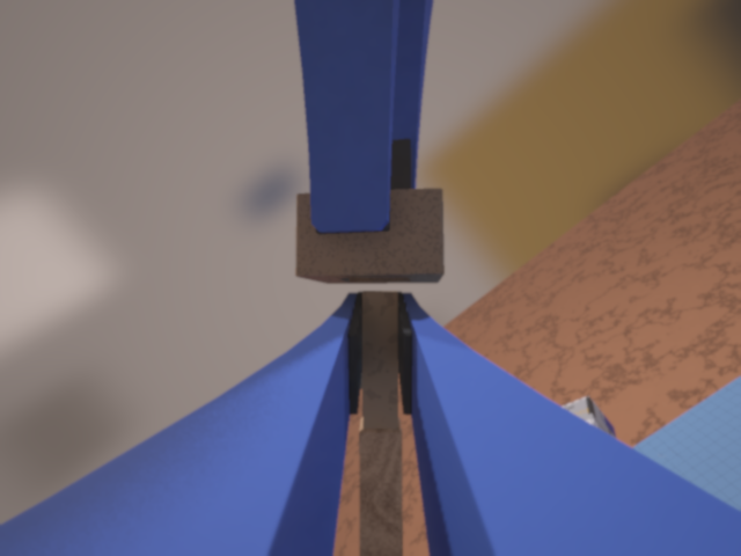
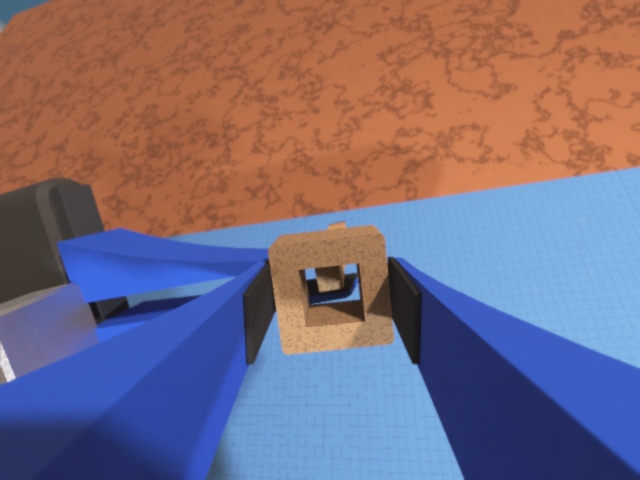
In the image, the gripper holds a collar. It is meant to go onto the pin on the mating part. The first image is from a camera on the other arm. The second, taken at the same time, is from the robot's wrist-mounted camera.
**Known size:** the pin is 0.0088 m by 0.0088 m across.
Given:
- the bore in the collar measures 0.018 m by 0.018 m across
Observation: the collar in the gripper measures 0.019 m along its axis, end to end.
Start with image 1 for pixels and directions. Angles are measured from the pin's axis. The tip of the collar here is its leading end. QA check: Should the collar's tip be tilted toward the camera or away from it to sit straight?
The tip should be tilted 3.2° away from the camera.
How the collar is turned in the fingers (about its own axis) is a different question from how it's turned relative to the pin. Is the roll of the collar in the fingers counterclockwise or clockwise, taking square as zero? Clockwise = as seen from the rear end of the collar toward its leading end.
Counterclockwise
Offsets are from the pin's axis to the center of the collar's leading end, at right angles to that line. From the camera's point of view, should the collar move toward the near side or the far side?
Toward the near side.
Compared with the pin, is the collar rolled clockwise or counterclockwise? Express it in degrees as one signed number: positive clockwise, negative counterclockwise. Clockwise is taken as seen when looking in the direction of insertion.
+6.1
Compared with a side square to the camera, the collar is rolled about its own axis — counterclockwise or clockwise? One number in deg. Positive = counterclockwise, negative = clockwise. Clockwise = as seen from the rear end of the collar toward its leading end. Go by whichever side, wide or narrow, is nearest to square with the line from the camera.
-6.6
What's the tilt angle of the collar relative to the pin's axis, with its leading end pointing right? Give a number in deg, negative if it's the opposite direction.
0.0
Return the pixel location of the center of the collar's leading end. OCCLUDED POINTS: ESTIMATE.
(376, 280)
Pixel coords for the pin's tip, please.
(379, 290)
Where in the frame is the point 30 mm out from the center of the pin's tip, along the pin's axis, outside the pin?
(379, 176)
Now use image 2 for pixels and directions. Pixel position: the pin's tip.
(329, 278)
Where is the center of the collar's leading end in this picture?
(331, 277)
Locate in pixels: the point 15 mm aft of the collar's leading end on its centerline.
(332, 291)
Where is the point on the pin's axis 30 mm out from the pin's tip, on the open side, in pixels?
(322, 310)
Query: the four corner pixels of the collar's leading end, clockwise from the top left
(277, 235), (375, 224), (384, 318), (290, 328)
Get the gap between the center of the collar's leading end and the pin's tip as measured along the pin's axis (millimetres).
3 mm
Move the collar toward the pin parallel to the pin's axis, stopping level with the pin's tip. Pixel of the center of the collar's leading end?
(332, 275)
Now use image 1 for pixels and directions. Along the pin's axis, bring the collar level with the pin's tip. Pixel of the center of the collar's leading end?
(376, 290)
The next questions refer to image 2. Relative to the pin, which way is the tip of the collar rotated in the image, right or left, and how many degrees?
Left, 3.0 degrees
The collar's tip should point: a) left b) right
b
